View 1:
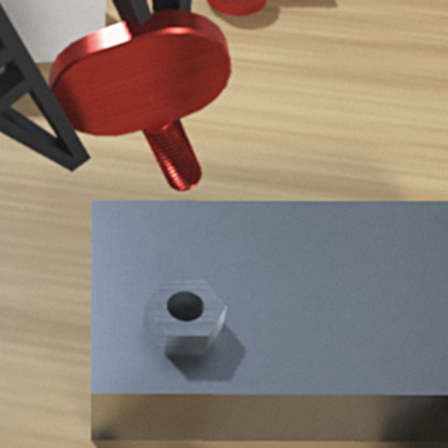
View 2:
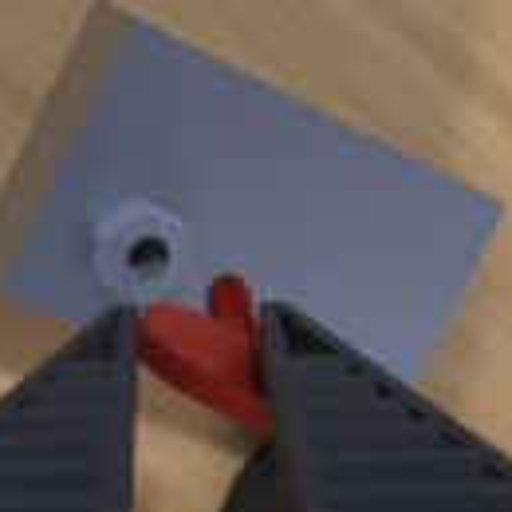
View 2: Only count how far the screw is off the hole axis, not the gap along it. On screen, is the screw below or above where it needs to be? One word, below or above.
above
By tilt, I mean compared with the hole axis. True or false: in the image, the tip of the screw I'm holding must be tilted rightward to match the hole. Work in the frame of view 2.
False
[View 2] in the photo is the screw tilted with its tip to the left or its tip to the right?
right
